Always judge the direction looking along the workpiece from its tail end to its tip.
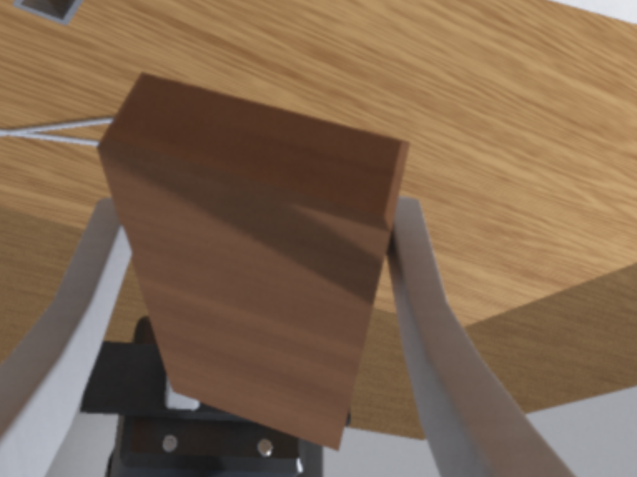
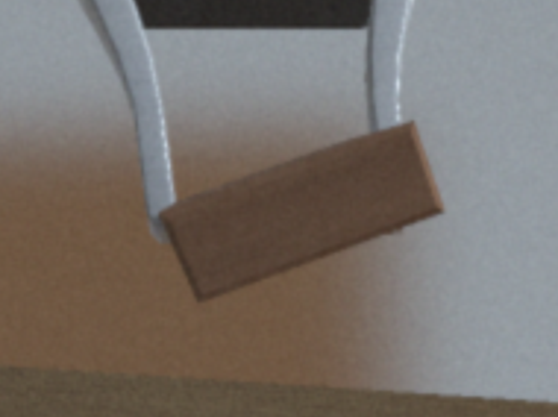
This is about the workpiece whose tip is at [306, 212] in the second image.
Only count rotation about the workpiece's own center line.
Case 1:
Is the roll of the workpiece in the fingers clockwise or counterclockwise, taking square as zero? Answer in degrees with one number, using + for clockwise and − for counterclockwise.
+17
